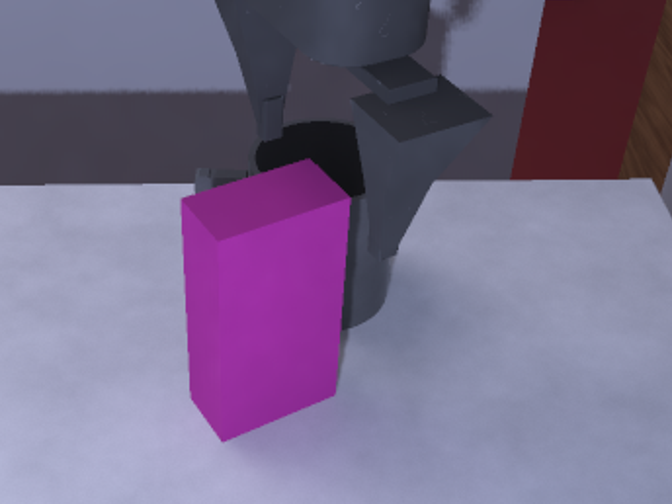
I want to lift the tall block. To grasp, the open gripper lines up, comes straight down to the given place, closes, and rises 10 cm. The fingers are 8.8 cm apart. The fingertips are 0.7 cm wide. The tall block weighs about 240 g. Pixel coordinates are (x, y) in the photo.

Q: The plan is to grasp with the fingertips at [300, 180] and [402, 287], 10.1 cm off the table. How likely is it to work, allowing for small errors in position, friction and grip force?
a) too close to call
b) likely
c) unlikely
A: a
